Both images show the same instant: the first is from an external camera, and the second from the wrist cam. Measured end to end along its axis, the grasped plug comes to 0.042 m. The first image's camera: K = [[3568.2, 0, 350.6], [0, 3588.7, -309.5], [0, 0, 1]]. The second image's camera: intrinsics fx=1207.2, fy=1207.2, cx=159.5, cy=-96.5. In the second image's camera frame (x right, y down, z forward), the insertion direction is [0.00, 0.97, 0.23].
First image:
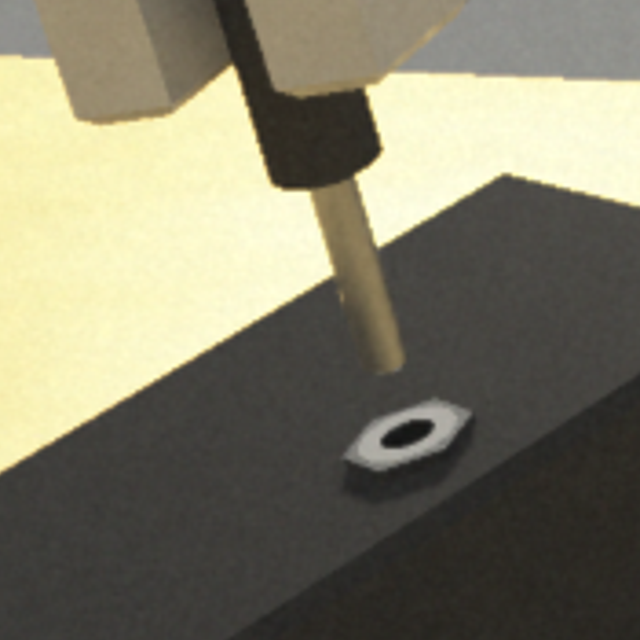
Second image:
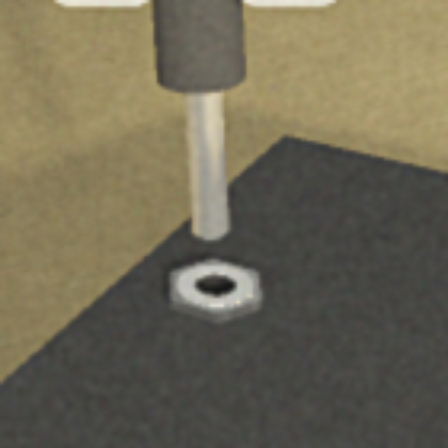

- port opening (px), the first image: (407, 434)
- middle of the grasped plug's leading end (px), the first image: (387, 367)
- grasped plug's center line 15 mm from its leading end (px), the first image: (336, 197)
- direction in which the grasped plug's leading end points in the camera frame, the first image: [0.27, 0.93, 0.25]
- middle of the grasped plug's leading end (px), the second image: (210, 233)
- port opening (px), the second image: (215, 285)
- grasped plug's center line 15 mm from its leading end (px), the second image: (203, 103)
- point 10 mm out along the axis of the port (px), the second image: (216, 201)
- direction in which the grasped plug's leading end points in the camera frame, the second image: [0.06, 0.97, 0.23]
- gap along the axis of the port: 6 mm
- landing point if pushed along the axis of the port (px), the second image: (210, 284)
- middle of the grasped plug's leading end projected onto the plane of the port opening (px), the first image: (412, 435)
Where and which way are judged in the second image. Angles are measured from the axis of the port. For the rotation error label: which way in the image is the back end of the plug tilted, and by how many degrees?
Left, 4°
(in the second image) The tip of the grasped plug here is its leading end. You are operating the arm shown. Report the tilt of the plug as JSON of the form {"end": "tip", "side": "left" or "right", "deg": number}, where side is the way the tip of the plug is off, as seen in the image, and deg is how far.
{"end": "tip", "side": "right", "deg": 4}
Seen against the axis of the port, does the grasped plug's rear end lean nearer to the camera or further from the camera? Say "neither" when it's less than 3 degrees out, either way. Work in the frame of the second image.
neither
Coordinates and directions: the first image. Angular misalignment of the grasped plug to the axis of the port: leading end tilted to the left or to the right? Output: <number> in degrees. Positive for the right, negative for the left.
-3
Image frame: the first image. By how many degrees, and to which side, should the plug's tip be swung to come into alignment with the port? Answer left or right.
3 degrees, right
